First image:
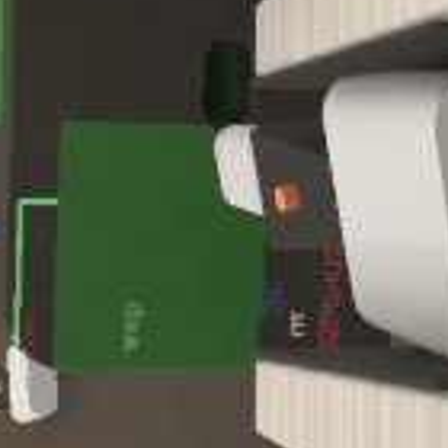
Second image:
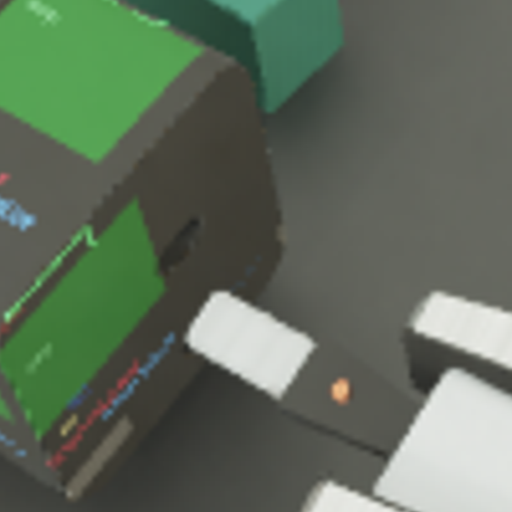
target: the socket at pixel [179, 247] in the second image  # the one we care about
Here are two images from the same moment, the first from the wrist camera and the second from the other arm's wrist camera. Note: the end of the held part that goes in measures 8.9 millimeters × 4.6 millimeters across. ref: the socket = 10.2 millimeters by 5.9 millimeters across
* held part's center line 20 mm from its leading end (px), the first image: (309, 182)
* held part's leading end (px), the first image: (237, 165)
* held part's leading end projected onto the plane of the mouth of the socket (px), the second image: (138, 278)
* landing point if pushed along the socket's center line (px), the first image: (197, 158)
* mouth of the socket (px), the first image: (229, 84)
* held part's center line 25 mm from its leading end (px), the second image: (349, 400)
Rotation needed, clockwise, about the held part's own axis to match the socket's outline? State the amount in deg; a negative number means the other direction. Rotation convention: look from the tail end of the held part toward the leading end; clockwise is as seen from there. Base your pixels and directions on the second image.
14
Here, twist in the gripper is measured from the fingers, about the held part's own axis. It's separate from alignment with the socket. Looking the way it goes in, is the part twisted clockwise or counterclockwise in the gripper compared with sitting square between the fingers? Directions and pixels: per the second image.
It's twisted counterclockwise in the gripper.
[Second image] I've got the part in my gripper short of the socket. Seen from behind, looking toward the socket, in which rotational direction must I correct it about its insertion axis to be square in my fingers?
Clockwise
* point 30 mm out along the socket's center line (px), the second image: (347, 344)
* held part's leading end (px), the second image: (206, 318)
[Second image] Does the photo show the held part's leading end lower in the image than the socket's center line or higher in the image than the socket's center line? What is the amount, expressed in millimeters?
6.7 mm lower
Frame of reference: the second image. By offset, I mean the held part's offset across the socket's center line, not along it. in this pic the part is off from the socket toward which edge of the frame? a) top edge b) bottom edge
b
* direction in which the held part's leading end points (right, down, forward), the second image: [-0.83, -0.41, 0.37]
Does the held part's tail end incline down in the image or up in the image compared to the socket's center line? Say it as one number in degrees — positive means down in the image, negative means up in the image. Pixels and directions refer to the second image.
-1
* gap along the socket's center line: 12.1 mm
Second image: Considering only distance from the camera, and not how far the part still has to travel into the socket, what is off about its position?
It is too close to the camera
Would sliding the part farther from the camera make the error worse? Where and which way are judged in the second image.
No
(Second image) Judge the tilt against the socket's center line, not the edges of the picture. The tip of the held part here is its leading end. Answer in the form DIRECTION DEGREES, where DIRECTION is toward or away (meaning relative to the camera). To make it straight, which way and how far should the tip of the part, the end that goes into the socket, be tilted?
toward 3
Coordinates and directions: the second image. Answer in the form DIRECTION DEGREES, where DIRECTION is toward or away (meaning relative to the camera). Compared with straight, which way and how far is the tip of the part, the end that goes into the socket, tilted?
away 3
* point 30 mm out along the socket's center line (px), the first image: (348, 91)
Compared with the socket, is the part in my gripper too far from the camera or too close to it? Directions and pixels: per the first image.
It's too close to the camera.
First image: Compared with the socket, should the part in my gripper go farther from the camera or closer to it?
It should go farther from the camera.
